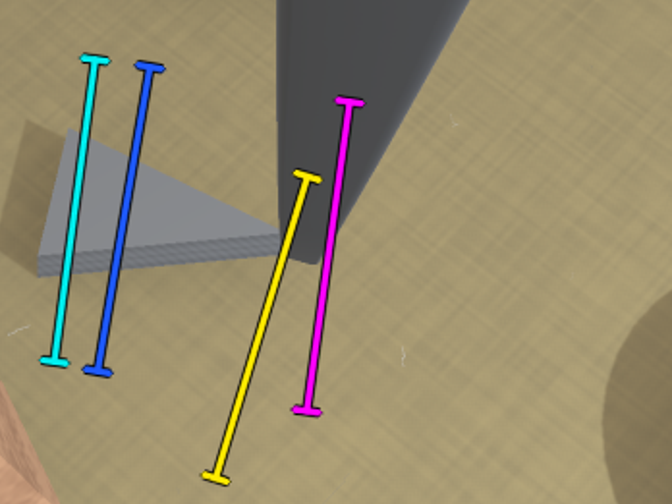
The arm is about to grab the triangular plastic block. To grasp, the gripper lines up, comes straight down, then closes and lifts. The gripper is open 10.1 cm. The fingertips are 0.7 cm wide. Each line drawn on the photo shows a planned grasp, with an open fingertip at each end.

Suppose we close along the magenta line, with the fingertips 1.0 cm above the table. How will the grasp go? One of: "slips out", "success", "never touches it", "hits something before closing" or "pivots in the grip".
never touches it
